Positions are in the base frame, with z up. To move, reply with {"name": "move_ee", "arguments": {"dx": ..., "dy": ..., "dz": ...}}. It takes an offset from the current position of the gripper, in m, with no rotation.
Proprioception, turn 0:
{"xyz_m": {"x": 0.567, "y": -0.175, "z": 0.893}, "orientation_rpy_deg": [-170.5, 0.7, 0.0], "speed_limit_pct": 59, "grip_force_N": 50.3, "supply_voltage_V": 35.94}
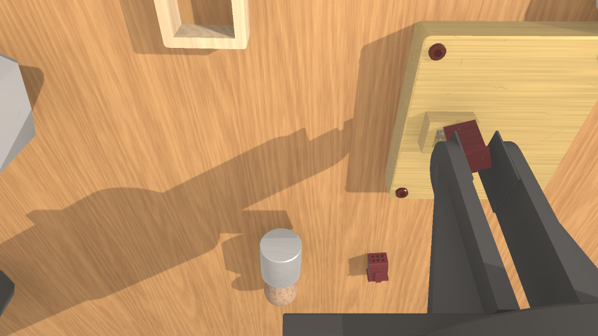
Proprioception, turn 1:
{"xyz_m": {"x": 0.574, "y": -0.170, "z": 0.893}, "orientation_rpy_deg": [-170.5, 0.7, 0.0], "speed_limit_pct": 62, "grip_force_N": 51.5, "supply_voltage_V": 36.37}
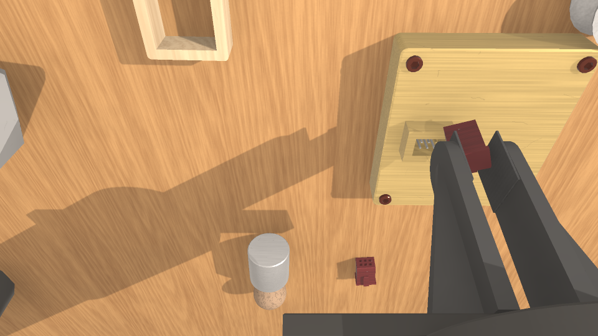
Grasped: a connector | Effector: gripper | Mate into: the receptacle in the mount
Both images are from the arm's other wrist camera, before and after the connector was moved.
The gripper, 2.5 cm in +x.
{"name": "move_ee", "arguments": {"dx": 0.025, "dy": 0.000, "dz": 0.000}}
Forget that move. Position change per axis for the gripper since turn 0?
{"x": 0.007, "y": 0.005, "z": 0.000}
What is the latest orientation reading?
[-170.5, 0.7, 0.0]
